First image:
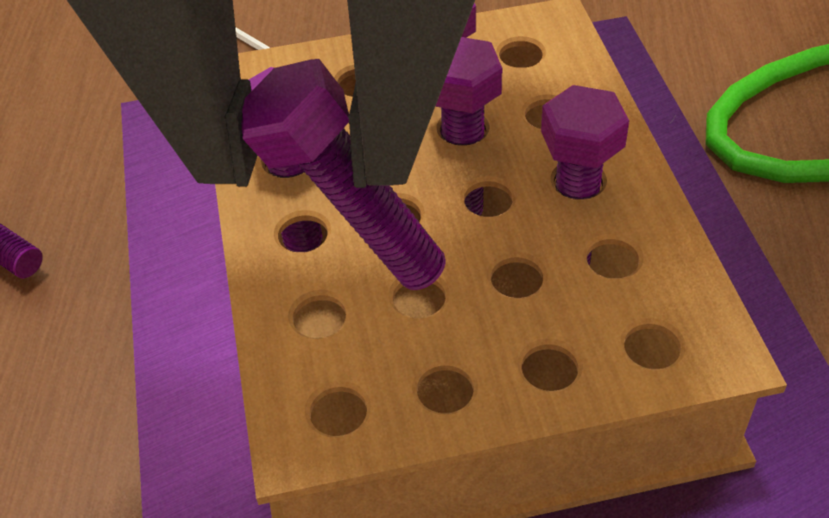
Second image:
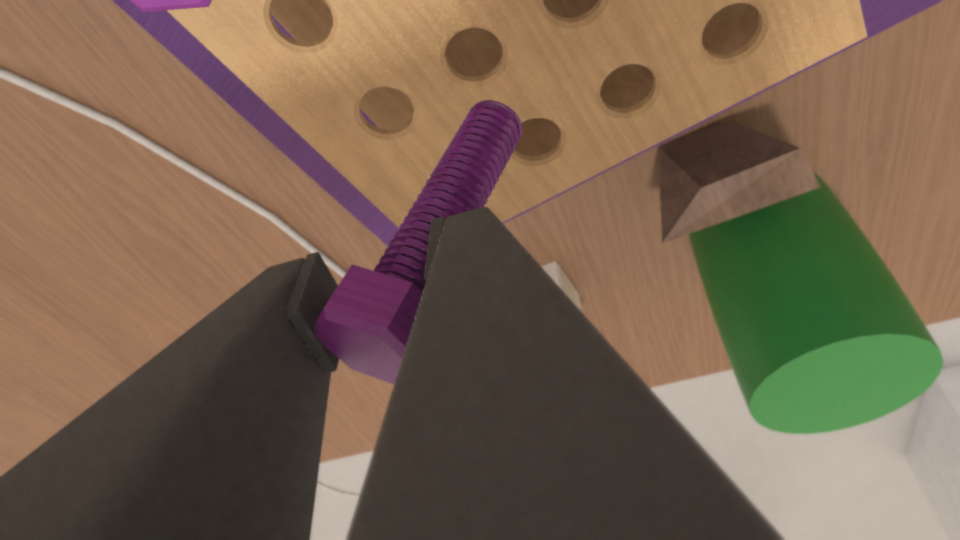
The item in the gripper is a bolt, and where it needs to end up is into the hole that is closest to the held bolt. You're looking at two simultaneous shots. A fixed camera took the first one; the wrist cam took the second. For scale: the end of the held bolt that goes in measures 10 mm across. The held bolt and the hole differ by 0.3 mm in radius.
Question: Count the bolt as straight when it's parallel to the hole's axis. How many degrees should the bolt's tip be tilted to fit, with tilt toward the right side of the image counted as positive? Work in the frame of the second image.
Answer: -26°
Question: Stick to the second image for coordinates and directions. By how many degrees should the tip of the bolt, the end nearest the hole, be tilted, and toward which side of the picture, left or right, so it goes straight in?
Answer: 26° to the left
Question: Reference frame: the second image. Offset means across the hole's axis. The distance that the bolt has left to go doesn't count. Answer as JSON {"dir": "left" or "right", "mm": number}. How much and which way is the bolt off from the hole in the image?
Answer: {"dir": "right", "mm": 2.8}
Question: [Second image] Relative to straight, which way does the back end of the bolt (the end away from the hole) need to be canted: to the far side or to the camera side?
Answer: Camera side
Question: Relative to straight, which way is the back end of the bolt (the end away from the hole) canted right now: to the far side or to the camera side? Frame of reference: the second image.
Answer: Far side
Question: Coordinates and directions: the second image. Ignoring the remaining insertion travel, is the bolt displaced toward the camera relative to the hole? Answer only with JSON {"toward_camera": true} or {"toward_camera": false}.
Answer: {"toward_camera": false}
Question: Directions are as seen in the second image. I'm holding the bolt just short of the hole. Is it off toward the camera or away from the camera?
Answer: It's off away from the camera.
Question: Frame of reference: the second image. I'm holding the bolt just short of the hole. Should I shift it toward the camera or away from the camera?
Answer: I should shift it toward the camera.
